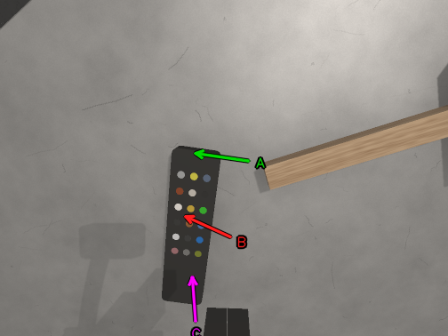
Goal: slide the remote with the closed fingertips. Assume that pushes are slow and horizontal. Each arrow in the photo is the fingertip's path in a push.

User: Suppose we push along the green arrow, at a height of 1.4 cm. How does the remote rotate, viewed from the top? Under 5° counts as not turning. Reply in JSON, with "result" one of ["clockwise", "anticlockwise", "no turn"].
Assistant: {"result": "anticlockwise"}
